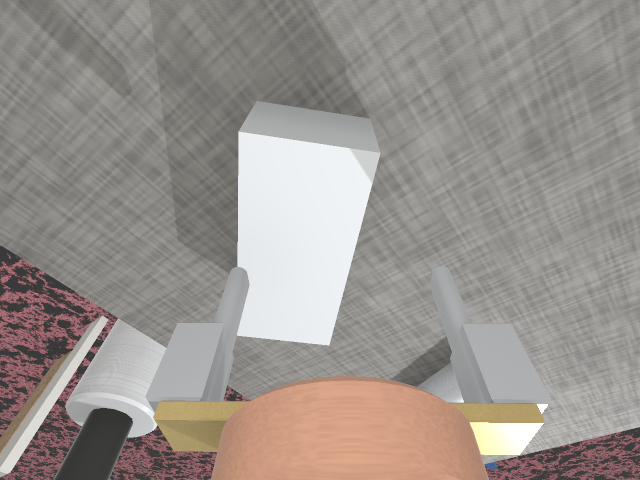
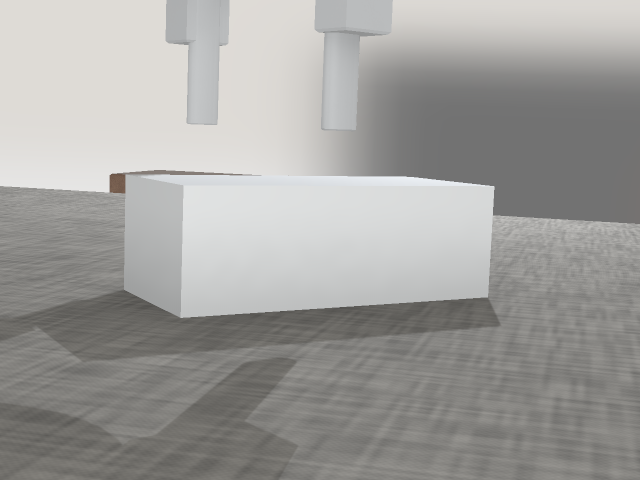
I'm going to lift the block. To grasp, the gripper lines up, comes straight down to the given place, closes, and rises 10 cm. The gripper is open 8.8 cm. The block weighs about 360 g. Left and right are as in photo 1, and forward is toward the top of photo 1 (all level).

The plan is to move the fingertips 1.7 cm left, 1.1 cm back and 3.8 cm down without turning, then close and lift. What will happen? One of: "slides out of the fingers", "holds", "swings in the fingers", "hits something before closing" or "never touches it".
holds

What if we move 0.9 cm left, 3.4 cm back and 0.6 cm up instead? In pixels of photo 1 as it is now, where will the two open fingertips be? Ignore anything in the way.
(237, 332) and (403, 332)

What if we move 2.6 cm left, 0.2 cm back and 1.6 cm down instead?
(205, 259) and (373, 259)

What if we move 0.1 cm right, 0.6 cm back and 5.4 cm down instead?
(267, 224) and (409, 223)

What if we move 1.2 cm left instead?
(224, 277) and (406, 277)

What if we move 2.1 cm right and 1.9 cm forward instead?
(289, 247) and (486, 246)

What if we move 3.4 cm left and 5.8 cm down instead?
(211, 213) and (353, 212)

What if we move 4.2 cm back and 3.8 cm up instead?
(245, 398) and (432, 400)
